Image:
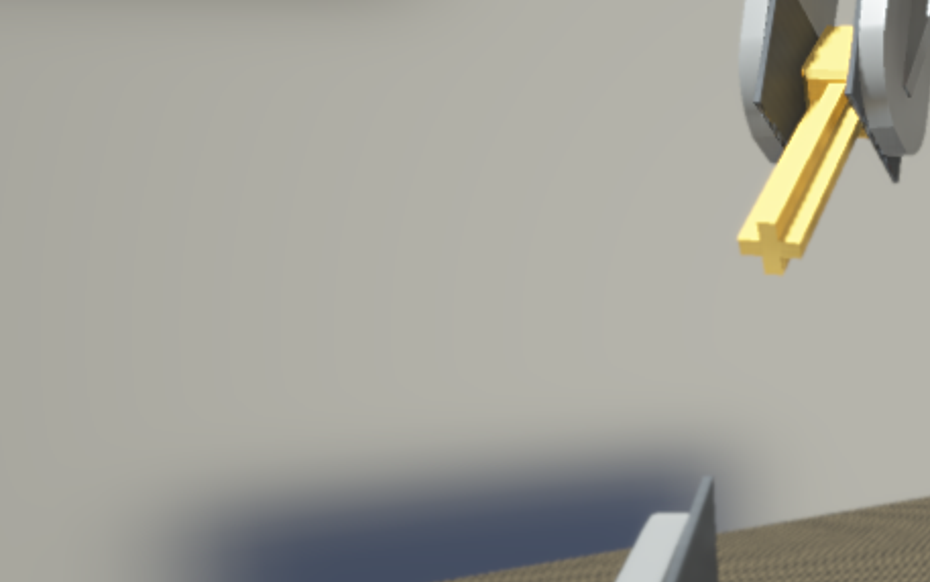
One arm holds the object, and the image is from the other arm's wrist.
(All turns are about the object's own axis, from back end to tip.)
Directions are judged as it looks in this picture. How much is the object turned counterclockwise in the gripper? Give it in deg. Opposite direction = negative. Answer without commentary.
-8
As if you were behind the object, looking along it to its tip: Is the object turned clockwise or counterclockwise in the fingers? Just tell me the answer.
Counterclockwise
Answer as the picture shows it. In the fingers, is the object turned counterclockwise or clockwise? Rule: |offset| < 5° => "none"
Clockwise
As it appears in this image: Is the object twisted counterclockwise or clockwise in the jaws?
Clockwise
